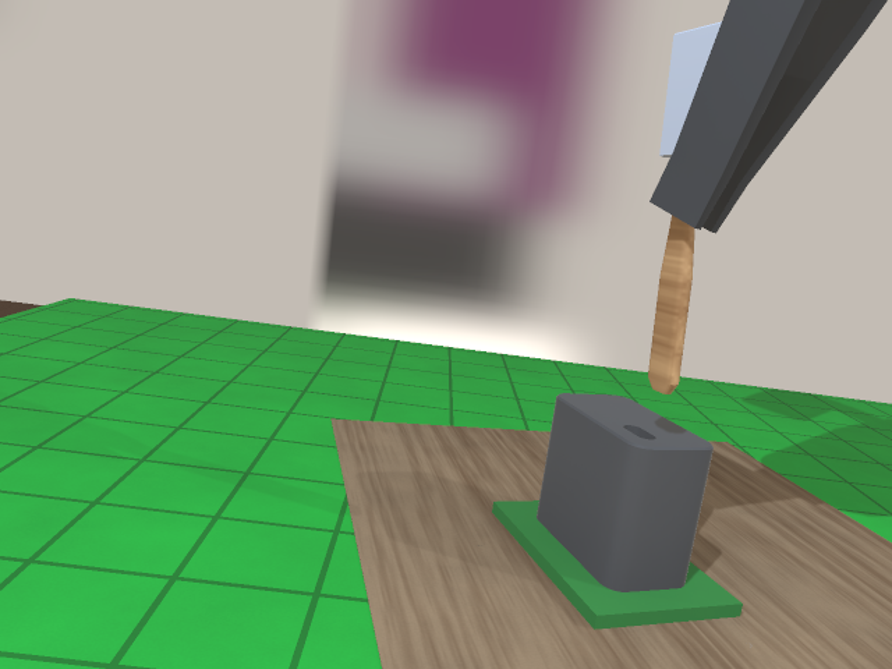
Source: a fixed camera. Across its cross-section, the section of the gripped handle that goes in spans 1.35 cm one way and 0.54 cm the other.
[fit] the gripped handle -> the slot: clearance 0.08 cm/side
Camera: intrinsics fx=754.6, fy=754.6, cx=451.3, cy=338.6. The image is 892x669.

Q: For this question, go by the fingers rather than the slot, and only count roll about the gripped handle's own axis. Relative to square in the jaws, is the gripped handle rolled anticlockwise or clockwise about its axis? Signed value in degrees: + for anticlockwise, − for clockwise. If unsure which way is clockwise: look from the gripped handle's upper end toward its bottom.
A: -24
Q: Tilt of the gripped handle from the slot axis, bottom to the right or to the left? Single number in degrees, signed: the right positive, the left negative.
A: +4
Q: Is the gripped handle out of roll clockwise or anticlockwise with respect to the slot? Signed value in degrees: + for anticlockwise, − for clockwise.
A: +2
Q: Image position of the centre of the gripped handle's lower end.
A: (661, 391)
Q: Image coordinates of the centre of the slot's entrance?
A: (639, 432)
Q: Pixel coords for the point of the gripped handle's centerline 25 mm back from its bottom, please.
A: (670, 319)
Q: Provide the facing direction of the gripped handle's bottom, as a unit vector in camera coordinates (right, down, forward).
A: [-0.07, 0.98, 0.19]
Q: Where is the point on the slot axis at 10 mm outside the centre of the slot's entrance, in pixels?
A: (644, 405)
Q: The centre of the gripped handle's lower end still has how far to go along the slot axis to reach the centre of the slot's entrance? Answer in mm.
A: 16.7 mm
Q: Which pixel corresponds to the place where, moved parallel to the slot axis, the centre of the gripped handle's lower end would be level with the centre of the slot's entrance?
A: (652, 437)
